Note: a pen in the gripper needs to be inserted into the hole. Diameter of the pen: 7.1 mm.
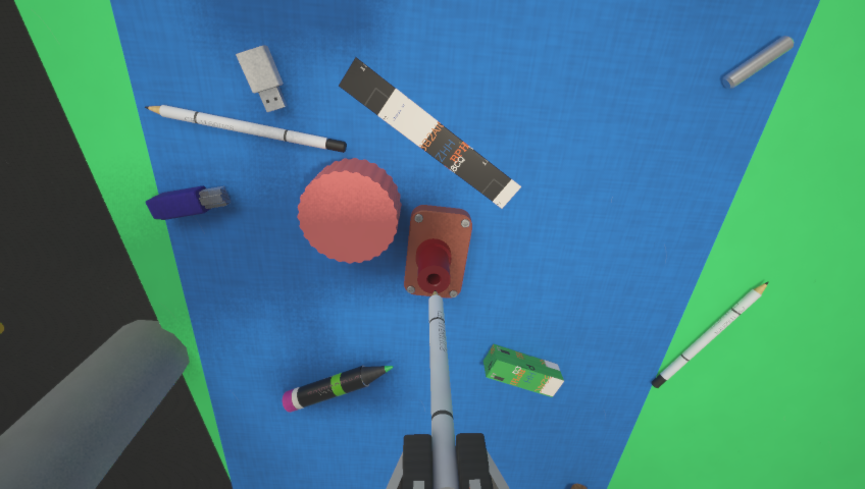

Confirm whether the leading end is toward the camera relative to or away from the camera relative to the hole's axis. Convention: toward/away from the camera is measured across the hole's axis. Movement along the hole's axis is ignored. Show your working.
Leading end at (435, 290), hole at (433, 279)
Gap along the axis ≈ 35.2 mm
Pushed straight in, it lands at (434, 258)
Its miss has a component of 21.0 px toward the camera
Scale that way ≈ 1.41 px/mm
Offset = 21.0 / 1.41 = 14.9 mm
Answer: Toward
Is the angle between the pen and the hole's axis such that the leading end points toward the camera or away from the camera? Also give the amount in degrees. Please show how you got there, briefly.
Leading end at (435, 290)
50 mm back along its center line: (438, 350)
If it were straight, that would be at (436, 357)
The difference has a component of 6.4 px toward the camera
At about 1.89 px/mm, that's 6.4 / 1.89 = 3.4 mm
Its back end leans asin(3.4 / 50) = 4° that way, so its leading end points away from the camera
Answer: 4° away
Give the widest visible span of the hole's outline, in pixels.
13
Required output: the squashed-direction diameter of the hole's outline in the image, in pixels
11
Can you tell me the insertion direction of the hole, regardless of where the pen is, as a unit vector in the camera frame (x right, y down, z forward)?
[0.00, -0.44, 0.90]
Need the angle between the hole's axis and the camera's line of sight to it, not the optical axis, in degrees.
31
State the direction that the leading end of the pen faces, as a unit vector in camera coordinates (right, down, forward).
[-0.02, -0.38, 0.93]
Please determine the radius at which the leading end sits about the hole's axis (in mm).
14.9
